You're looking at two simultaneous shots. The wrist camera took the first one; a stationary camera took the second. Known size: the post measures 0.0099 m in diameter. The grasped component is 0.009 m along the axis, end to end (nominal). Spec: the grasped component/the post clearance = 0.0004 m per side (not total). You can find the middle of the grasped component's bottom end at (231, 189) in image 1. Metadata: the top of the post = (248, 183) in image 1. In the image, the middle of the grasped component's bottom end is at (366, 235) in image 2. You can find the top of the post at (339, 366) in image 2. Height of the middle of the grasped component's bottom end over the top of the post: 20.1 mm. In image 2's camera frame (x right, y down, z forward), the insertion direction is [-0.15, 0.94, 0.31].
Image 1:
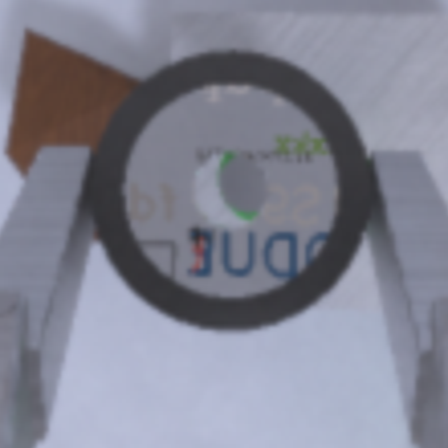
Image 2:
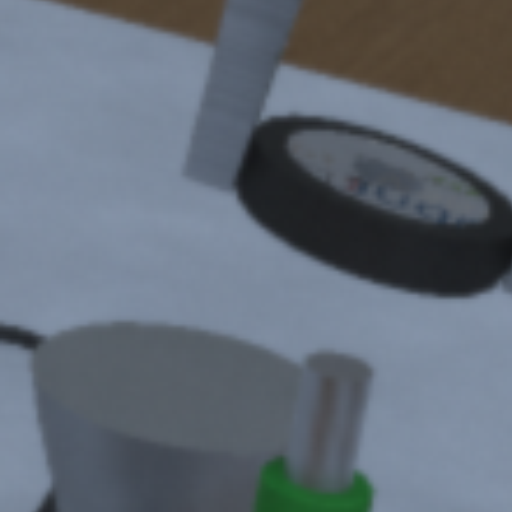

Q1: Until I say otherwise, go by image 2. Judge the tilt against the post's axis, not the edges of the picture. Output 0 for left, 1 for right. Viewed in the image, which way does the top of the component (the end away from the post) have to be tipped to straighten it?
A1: 0

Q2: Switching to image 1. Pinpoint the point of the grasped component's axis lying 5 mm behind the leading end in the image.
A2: (231, 190)

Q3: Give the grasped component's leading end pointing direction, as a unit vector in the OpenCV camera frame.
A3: [-0.01, 0.00, 1.00]

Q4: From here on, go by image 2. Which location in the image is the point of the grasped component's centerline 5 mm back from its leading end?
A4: (378, 203)

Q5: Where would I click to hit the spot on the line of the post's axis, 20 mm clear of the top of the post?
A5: (364, 235)

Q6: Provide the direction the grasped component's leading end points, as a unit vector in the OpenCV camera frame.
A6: [-0.30, 0.91, 0.29]

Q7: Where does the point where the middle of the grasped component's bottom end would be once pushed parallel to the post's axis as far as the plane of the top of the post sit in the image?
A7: (341, 366)

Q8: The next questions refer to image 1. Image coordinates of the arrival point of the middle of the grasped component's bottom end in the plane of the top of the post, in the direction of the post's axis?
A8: (250, 183)

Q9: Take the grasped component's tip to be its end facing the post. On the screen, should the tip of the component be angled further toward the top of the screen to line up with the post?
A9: Yes
